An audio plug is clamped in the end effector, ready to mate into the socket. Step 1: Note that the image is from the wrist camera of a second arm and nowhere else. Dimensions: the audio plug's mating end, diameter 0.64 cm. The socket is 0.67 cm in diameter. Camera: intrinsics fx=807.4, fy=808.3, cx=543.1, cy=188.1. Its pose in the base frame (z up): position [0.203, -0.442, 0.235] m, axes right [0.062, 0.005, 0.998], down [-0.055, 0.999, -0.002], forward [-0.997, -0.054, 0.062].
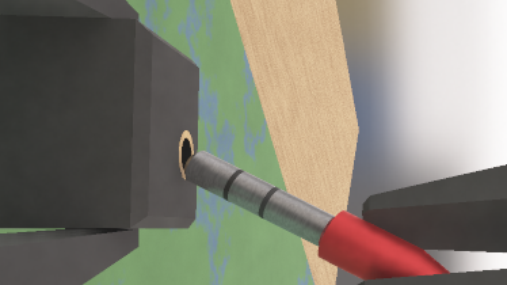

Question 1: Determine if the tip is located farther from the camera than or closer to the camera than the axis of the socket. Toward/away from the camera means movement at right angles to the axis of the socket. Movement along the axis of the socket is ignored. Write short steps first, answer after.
Tip at (191, 163), socket at (186, 155)
Gap along the axis ≈ 1.9 mm
Pushed straight in, it lands at (181, 163)
Its miss has a component of 5.2 px closer to the camera
Scale that way ≈ 1.57 px/mm
Offset = 5.2 / 1.57 = 3.3 mm
Final answer: closer

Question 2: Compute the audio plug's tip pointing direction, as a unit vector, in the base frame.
[-0.10, -0.44, -0.89]

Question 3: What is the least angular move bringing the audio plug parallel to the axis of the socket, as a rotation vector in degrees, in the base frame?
[26, -10, 2]

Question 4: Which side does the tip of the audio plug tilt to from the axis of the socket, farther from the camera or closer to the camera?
farther

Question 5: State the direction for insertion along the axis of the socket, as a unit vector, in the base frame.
[0.08, 0.00, -1.00]

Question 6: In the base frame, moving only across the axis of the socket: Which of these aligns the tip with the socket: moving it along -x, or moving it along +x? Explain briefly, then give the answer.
Move down in the image ≈ -1.6 mm, along [-0.09, 1.00, -0.01]
Move farther from the camera ≈ 3.3 mm, along [-0.99, -0.09, -0.08]
x: -1.6 × -0.09 + 3.3 × -0.99 = -3.1 mm
Final answer: -x

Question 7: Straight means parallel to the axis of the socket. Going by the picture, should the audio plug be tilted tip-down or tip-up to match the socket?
tip-down
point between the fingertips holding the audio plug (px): (362, 262)
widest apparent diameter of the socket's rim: 35 px
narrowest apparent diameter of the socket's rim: 10 px
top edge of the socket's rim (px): (186, 137)
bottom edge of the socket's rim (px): (186, 172)
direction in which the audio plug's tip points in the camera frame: [-0.90, -0.44, 0.07]
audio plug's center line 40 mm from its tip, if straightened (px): (407, 166)
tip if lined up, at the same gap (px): (196, 155)
